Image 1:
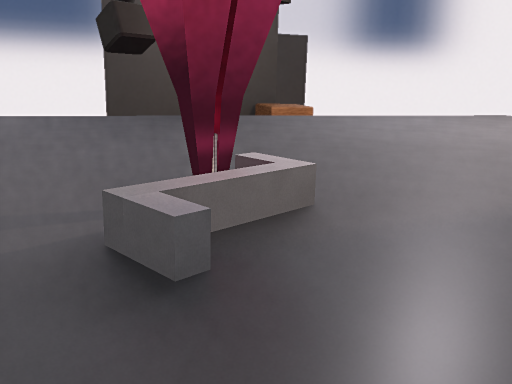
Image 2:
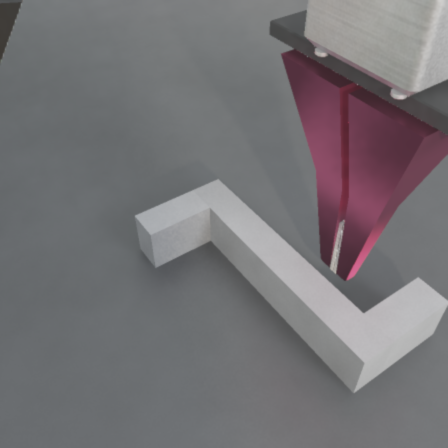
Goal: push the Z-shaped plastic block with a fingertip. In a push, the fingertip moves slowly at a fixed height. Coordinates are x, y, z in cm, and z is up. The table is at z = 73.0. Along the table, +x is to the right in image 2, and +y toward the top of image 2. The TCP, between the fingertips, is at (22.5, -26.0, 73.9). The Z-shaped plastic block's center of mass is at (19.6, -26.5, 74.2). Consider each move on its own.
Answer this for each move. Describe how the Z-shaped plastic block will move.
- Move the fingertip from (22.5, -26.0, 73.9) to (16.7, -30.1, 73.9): It slides, and turns clockwise by about 30° (seen from above).
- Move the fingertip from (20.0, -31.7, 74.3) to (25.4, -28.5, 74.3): It slides, and turns counterclockwise by about 30° (seen from above).
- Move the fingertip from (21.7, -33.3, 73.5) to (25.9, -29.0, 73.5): It slides, and turns counterclockwise by about 30° (seen from above).
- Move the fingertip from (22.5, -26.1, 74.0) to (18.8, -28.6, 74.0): It slides, and turns clockwise by about 15° (seen from above).
